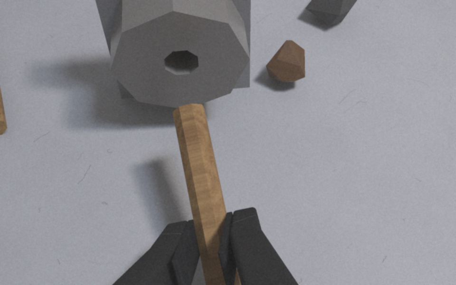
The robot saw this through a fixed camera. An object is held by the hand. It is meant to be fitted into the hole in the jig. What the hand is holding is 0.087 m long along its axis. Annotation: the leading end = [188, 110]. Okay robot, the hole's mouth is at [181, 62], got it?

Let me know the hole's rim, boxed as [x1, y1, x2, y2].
[163, 50, 198, 74]

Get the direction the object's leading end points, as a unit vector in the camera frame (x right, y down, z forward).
[-0.21, -0.93, 0.30]

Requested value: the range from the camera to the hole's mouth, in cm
22.1 cm

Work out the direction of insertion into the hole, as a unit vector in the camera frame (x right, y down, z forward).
[-0.10, -0.80, 0.59]

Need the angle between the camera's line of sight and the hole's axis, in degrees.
46

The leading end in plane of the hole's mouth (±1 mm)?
No

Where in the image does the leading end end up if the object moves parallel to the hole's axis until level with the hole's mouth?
[185, 70]

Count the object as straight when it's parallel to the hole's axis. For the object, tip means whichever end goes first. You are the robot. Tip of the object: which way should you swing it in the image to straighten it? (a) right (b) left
a

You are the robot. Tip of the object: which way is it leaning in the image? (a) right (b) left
b

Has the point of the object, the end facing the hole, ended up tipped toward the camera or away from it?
Toward the camera

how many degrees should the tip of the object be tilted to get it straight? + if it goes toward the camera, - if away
-18°

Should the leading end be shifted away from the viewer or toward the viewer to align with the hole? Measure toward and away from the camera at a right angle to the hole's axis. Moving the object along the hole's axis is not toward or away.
Toward

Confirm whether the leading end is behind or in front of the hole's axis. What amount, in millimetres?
4 mm behind

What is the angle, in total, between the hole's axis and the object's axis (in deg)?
19

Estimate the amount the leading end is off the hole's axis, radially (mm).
5
